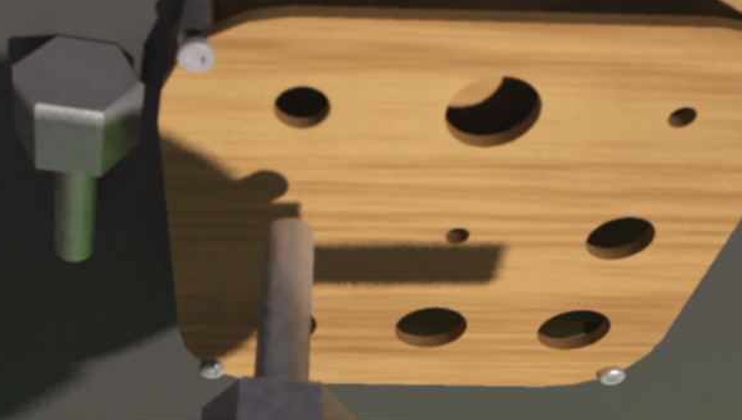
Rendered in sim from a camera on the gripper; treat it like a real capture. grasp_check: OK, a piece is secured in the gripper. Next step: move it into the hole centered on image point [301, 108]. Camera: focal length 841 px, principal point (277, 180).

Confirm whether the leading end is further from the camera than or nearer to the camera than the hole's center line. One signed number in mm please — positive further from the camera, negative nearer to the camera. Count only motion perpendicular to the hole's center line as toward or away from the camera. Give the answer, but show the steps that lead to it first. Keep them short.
Leading end at (290, 229), hole at (301, 108)
Gap along the axis ≈ 9.9 mm
Pushed straight in, it lands at (289, 175)
Its miss has a component of 66.1 px further from the camera
Scale that way ≈ 5.34 px/mm
Offset = 66.1 / 5.34 = 12.4 mm
Final answer: 12.4
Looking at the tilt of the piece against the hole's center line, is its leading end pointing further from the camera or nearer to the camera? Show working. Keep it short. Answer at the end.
If it were straight, the piece would be seen about 50° from end-on
It's seen about 52° from end-on
Its tail end leans 52 - 50 = 2° further from the camera, so its leading end points nearer to the camera
Final answer: Nearer
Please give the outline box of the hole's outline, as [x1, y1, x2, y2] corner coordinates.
[273, 87, 329, 129]
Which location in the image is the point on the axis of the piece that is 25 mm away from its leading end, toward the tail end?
(279, 403)
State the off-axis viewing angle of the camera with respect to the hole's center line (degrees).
42 deg
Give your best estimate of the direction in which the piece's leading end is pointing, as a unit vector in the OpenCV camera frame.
[0.06, -0.75, 0.66]
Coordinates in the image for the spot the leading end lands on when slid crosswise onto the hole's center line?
(303, 162)
